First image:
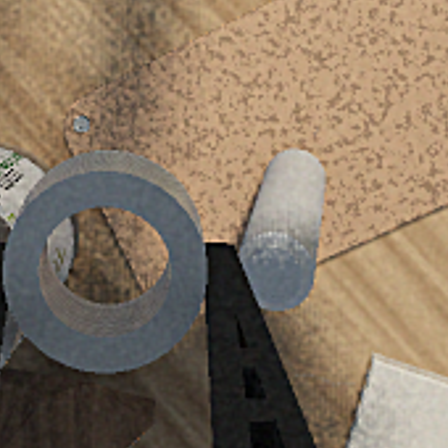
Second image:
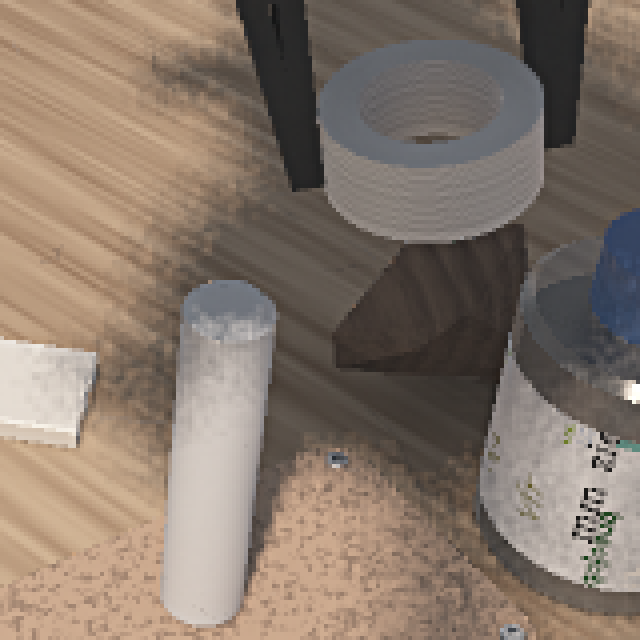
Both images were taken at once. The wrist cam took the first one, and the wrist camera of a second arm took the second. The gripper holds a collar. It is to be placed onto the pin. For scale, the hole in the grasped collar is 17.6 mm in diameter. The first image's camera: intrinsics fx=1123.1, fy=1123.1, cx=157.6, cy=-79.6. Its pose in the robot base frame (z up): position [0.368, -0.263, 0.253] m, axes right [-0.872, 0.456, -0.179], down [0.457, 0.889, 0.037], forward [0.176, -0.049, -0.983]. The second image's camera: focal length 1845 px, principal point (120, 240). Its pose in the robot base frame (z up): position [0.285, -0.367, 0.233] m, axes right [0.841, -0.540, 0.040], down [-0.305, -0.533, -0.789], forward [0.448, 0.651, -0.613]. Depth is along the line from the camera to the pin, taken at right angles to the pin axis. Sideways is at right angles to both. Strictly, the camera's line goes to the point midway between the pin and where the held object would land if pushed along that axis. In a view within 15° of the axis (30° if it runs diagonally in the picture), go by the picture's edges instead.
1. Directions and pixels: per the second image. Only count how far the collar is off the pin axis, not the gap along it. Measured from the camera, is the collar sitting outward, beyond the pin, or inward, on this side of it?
Inward
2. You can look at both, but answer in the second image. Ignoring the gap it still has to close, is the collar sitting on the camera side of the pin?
Yes
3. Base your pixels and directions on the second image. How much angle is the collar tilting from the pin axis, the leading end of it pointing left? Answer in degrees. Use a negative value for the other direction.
-10
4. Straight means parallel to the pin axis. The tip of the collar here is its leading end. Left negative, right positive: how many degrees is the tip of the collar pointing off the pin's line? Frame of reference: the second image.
10°
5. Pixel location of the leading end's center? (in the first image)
(108, 243)
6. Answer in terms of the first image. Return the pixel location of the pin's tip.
(273, 275)
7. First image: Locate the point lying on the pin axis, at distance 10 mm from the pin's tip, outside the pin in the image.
(268, 297)
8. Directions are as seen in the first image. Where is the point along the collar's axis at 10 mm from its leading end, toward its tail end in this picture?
(105, 268)
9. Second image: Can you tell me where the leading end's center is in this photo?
(432, 175)
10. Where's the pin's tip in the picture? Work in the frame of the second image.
(230, 300)
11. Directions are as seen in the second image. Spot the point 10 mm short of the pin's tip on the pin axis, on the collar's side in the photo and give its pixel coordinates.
(236, 244)
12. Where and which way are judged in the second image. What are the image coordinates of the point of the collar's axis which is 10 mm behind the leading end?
(429, 110)
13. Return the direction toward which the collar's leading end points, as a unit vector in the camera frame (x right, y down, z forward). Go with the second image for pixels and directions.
[0.14, 0.77, 0.62]
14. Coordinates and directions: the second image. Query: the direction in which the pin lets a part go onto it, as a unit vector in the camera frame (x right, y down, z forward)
[-0.04, 0.79, 0.61]
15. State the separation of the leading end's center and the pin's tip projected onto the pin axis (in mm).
32 mm
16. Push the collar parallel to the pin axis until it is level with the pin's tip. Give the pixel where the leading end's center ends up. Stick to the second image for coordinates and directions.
(399, 364)
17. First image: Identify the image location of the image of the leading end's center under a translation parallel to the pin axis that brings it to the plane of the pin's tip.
(149, 184)
